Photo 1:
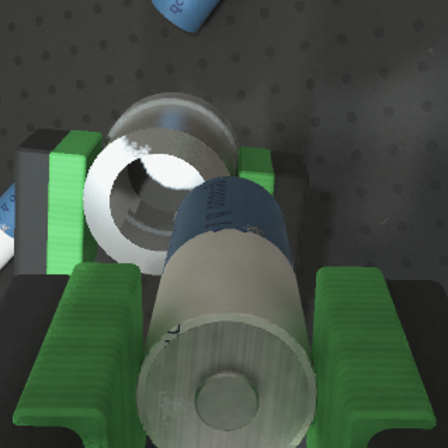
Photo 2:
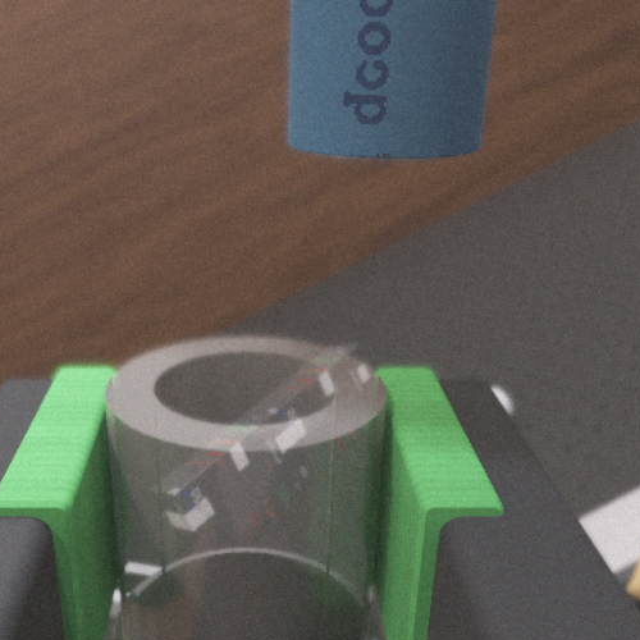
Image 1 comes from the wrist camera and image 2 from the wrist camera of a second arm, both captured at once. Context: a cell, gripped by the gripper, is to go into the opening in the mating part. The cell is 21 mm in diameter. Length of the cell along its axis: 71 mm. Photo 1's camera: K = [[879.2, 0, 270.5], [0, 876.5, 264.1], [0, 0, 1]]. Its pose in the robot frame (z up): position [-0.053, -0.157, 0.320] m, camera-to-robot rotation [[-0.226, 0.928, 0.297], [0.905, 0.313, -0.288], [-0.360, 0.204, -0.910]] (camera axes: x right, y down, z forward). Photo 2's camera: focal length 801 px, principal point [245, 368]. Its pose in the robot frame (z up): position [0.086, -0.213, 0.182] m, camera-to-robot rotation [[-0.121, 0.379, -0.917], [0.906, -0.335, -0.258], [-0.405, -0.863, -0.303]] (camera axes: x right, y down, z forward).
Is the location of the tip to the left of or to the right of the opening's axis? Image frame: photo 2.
Right
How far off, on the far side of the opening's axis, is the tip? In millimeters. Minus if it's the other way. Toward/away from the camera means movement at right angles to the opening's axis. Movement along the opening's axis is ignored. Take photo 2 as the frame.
4.6
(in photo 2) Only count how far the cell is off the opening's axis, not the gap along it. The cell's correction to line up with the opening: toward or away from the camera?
Toward
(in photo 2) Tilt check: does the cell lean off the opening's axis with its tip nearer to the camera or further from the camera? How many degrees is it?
0°
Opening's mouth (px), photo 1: [160, 203]
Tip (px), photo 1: [229, 229]
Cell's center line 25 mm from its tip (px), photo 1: [229, 272]
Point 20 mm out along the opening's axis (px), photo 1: [152, 228]
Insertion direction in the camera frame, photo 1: [-0.04, -0.31, 0.95]
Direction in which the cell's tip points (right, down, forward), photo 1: [-0.04, -0.31, 0.95]
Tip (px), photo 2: [382, 147]
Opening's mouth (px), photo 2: [245, 384]
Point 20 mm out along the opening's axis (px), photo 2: [245, 219]
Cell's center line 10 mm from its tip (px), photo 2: [388, 51]
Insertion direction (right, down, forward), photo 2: [0.00, 0.92, 0.38]
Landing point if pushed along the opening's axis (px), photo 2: [367, 374]
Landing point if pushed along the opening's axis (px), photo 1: [230, 195]
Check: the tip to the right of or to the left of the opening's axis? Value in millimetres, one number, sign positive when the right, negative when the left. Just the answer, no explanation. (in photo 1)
15.4
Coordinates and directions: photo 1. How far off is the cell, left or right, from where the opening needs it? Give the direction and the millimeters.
15.4 mm right
